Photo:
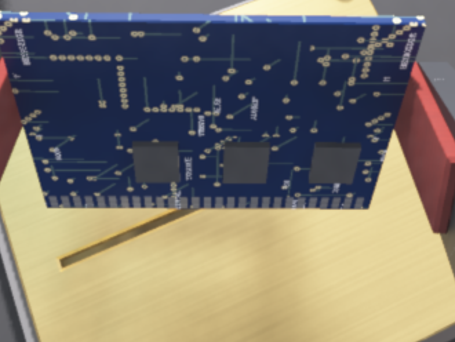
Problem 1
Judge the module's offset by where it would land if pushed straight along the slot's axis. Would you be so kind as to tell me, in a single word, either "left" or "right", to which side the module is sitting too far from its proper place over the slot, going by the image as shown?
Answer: right

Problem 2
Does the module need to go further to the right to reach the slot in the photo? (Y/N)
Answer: N

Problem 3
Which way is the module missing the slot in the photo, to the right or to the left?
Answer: It's missing it to the right.

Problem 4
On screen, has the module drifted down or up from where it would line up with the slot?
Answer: Down

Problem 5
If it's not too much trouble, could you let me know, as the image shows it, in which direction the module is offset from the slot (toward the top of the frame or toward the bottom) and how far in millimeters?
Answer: Toward the bottom of the frame, 3.6 mm

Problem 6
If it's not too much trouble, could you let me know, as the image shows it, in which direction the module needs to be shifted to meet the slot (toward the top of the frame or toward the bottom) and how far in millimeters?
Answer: Toward the top of the frame, 3.6 mm

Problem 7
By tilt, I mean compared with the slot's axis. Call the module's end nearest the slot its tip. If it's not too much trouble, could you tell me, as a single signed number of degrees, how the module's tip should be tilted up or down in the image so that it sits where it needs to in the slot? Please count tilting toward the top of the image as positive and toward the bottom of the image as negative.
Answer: +23°

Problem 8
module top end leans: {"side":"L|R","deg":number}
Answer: {"side":"L","deg":2}

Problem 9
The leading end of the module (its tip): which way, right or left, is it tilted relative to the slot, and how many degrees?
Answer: Right, 2°

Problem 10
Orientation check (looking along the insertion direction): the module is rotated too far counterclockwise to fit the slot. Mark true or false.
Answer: False
